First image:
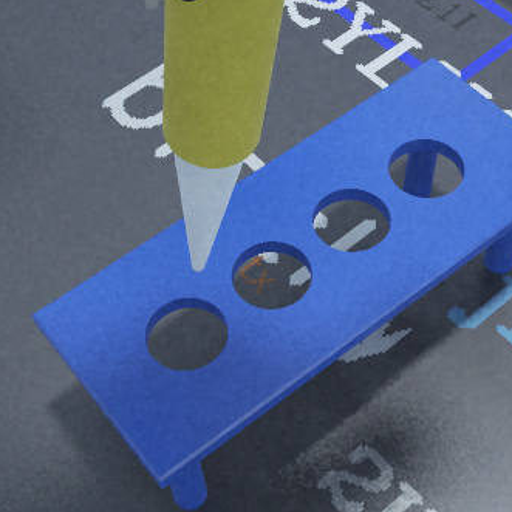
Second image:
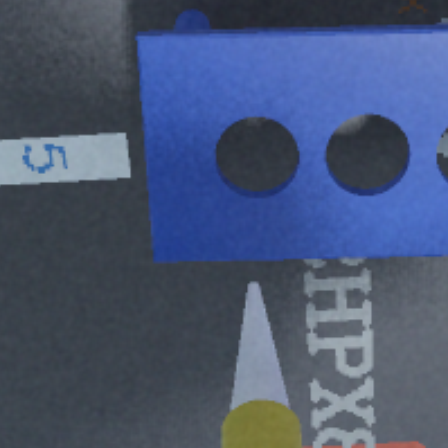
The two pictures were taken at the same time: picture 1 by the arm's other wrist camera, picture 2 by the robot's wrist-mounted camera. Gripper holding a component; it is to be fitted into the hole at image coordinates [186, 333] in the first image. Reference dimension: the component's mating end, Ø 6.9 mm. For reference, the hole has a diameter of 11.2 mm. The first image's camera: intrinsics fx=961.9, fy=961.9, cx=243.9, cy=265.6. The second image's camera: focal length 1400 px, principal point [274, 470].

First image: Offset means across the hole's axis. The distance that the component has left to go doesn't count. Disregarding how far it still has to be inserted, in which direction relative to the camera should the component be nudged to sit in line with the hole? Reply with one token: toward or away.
away

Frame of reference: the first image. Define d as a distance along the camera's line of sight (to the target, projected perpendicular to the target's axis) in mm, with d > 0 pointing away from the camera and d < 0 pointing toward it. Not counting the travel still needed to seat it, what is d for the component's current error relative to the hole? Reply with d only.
-6

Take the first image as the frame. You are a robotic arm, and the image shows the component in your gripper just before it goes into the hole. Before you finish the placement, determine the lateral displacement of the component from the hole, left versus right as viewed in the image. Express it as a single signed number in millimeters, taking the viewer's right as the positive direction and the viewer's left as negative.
+3 mm

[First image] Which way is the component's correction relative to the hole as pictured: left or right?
Left

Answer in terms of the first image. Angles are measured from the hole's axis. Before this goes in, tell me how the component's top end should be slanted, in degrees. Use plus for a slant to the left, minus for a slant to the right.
+7°

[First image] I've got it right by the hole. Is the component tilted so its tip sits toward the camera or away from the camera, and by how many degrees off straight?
Tip away from the camera, 8°
